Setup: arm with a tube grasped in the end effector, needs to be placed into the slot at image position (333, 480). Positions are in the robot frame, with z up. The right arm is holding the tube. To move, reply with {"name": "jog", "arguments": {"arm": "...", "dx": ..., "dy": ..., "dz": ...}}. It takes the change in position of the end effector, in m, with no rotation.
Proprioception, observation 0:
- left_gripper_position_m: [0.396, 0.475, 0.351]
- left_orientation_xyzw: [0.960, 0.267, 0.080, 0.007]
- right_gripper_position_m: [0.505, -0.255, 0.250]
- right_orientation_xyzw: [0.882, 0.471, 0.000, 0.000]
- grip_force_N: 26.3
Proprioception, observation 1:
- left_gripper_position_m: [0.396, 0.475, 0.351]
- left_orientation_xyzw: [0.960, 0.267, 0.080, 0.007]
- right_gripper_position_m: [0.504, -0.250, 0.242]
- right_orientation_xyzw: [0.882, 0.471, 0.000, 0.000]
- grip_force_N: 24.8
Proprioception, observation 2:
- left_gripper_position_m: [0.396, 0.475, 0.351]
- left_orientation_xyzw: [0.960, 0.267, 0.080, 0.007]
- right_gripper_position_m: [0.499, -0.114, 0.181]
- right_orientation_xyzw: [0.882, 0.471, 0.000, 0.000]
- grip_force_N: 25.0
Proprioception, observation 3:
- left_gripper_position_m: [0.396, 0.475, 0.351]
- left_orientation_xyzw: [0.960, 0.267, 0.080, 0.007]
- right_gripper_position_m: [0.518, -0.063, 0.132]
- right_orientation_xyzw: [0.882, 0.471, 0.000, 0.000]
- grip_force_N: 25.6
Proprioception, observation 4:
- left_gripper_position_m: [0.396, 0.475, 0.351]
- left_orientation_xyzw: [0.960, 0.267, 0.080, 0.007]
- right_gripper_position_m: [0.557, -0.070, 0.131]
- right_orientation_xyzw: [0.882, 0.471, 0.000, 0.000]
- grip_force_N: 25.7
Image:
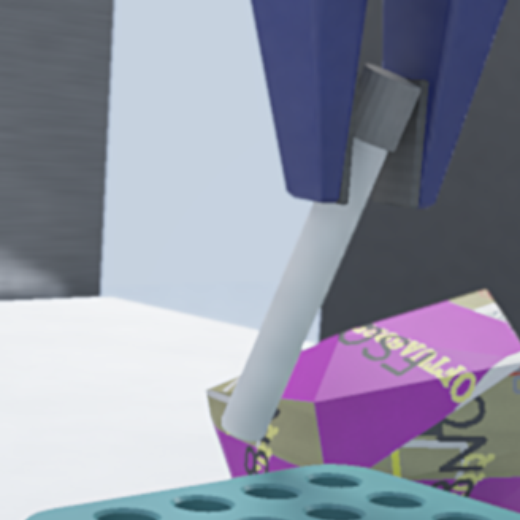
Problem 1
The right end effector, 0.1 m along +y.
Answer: {"name": "jog", "arguments": {"arm": "right", "dx": 0.000, "dy": 0.100, "dz": 0.000}}
